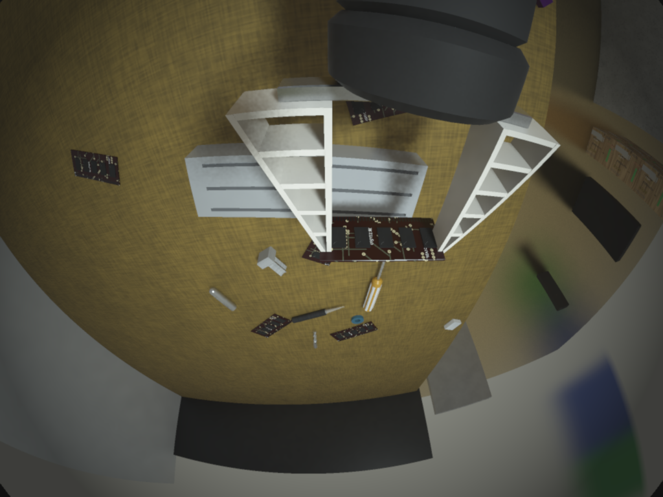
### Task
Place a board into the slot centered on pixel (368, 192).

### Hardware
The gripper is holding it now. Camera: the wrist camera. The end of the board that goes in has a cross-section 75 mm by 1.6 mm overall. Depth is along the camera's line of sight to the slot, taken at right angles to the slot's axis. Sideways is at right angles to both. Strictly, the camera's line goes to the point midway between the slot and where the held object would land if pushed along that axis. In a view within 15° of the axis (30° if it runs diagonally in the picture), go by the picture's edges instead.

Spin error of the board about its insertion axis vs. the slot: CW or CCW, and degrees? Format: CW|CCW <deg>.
CCW 5
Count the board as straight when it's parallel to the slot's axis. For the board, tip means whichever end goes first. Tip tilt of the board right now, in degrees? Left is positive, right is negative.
-7°
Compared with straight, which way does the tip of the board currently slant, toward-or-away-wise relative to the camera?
Toward the camera
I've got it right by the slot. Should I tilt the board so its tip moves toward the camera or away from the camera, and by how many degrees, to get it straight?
Tip away from the camera, 9°
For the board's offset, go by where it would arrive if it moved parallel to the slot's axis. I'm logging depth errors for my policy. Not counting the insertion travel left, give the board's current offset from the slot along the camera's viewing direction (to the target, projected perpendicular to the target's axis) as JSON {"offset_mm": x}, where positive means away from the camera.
{"offset_mm": -7.4}
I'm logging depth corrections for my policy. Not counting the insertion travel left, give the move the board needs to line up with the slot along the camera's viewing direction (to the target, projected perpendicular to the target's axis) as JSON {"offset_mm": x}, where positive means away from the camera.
{"offset_mm": 7.4}
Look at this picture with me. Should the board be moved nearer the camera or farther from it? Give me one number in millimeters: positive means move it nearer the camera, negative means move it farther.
-7.4 mm
